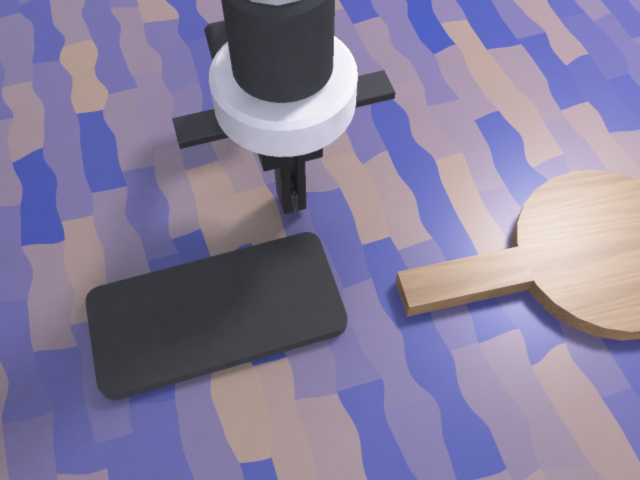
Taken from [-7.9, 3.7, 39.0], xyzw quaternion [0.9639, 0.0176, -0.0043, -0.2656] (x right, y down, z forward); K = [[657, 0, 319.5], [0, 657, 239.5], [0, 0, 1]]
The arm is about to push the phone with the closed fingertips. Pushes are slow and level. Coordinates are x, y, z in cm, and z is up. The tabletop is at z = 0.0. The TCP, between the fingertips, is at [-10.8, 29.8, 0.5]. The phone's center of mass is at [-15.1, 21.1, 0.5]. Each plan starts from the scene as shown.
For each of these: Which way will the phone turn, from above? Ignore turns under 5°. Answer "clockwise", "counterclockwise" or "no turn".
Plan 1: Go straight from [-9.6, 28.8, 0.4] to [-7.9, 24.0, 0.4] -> clockwise
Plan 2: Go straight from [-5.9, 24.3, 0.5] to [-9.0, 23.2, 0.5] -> no turn
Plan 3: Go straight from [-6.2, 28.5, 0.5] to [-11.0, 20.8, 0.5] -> clockwise
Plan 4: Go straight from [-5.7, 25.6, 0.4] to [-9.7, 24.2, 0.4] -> no turn
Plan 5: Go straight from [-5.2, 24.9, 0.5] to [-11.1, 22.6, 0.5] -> no turn
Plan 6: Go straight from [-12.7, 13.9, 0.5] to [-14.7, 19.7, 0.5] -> no turn
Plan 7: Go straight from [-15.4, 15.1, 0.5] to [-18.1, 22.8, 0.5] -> clockwise
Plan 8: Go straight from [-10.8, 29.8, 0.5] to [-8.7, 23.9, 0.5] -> clockwise
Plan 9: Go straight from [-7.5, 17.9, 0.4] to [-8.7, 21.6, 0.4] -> counterclockwise
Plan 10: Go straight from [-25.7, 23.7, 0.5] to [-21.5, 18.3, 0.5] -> counterclockwise
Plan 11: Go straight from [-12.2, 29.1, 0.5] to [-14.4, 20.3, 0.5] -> clockwise
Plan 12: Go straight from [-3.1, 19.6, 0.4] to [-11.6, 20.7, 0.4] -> no turn
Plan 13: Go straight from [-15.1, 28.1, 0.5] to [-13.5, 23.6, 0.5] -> clockwise
